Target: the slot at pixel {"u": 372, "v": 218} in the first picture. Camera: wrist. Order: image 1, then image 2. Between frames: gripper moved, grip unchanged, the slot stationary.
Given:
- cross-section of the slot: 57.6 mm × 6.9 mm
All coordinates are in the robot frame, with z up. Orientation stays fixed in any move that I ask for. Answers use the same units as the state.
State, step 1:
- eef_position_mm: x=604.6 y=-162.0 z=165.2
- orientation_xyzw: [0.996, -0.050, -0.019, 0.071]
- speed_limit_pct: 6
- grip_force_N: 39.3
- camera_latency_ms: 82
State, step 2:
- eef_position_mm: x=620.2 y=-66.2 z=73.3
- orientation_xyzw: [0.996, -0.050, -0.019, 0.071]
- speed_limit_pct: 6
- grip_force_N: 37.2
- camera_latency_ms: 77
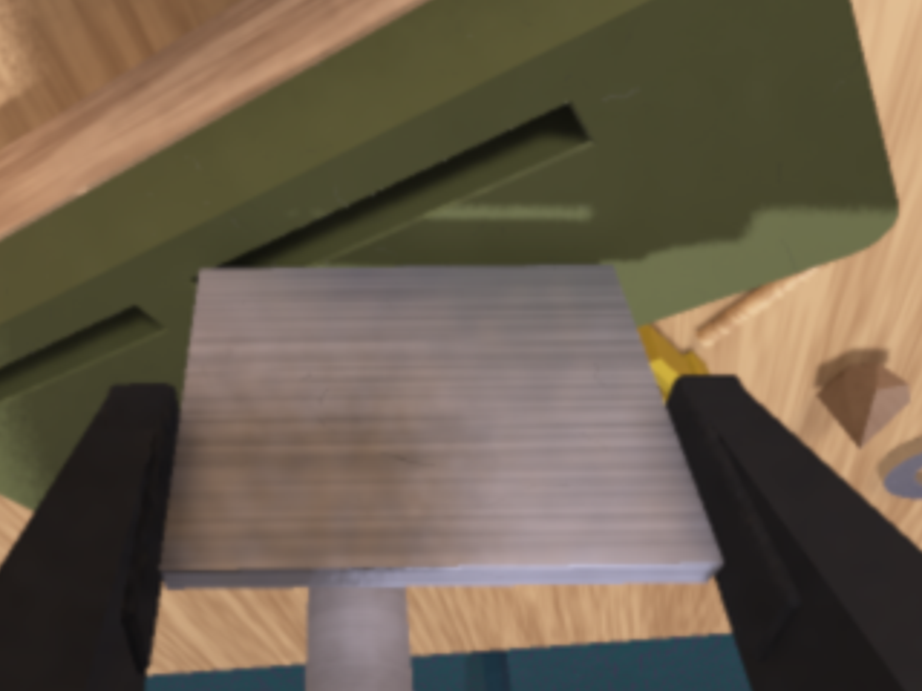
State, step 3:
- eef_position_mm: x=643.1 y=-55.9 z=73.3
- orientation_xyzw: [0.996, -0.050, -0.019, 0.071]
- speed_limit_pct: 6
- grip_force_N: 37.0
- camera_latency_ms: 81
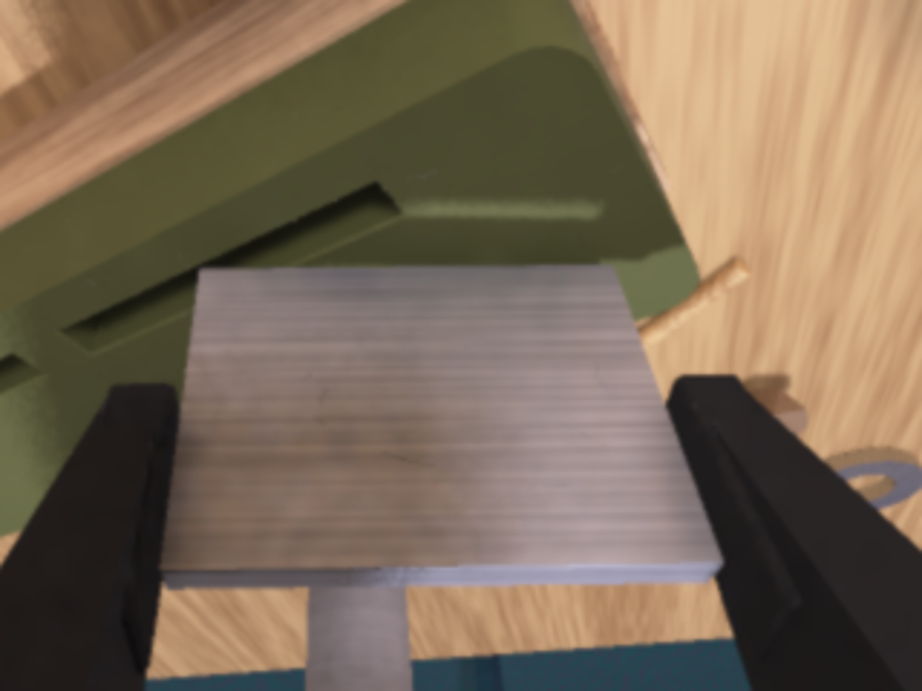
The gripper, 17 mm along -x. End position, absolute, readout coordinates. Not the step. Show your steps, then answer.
Now at x=643.1 y=-55.9 z=73.3
Move by x=-17.0 y=0.0 z=0.0
x: 643.1 - 17.0 = 626.1
y: -55.9 + 0.0 = -55.9
z: 73.3 + 0.0 = 73.3
=> x=626.1 y=-55.9 z=73.3
